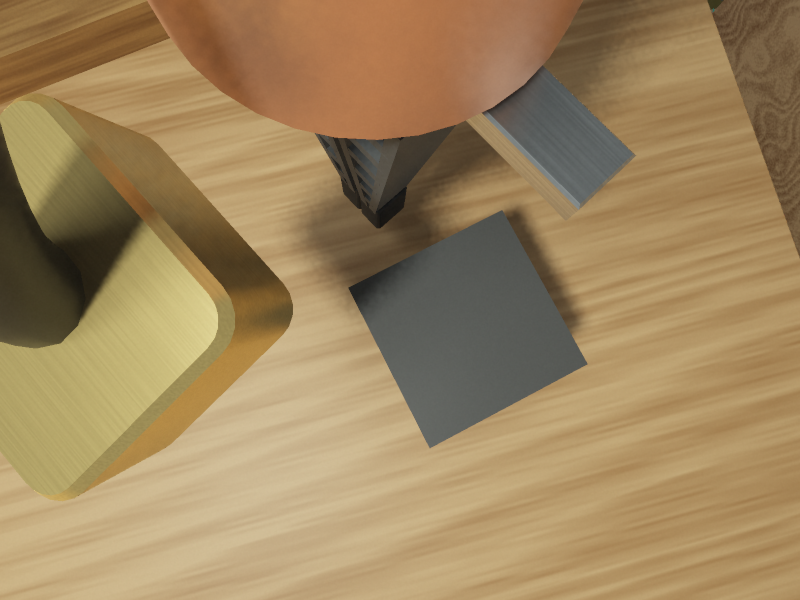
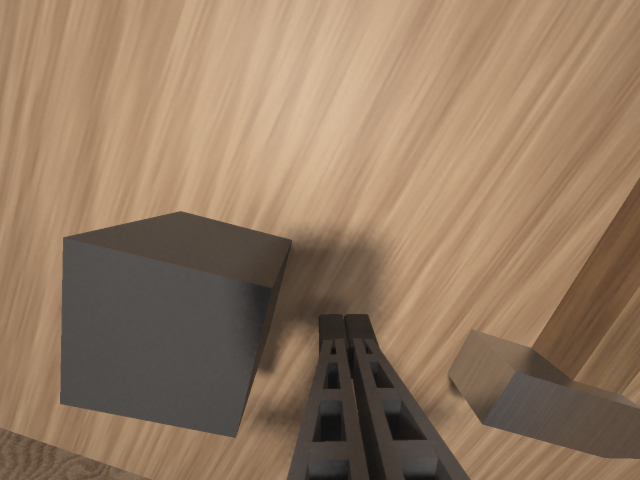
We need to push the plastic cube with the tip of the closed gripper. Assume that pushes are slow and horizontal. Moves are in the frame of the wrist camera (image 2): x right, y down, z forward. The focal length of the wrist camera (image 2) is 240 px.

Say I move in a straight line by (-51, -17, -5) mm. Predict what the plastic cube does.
It slides, and turns counterclockwise by about 20° (seen from above).
